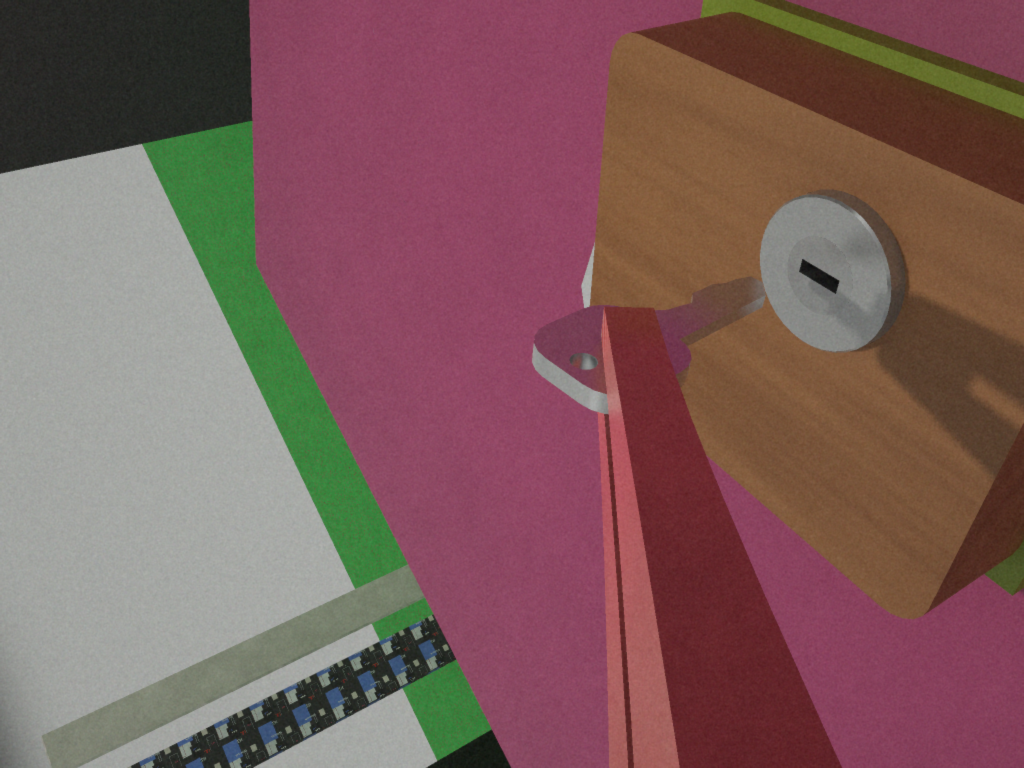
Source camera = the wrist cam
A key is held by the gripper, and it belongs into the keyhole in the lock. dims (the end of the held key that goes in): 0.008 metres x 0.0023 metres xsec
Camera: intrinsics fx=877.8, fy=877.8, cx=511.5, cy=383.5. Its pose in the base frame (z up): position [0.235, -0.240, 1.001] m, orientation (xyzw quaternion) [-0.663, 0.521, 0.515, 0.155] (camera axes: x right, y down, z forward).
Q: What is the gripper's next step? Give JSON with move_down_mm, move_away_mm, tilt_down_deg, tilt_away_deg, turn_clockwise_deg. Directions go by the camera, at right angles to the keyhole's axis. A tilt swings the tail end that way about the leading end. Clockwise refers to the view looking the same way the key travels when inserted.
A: {"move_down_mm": 2.5, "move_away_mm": -2.6, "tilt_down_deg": -3, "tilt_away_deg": 9, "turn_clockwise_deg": -1}
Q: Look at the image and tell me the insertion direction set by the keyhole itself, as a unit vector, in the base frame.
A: [0.00, 0.00, -1.00]
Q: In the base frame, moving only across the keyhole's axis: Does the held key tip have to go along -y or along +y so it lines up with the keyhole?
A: -y
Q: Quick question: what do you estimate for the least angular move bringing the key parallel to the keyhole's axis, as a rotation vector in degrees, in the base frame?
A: [-9, -2, 0]
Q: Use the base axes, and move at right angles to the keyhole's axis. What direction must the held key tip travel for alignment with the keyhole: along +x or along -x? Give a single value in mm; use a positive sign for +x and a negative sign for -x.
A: -0.6
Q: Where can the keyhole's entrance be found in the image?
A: (819, 276)
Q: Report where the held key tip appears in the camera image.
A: (755, 285)
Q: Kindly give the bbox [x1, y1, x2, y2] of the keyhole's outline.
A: [799, 258, 839, 294]
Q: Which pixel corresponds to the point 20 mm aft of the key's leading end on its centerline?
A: (678, 323)
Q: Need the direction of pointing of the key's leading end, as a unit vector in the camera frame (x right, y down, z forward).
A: [0.75, -0.36, 0.56]
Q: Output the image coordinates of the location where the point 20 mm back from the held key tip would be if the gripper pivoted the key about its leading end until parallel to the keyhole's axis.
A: (662, 321)
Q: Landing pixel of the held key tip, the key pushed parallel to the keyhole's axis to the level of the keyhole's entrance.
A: (803, 266)
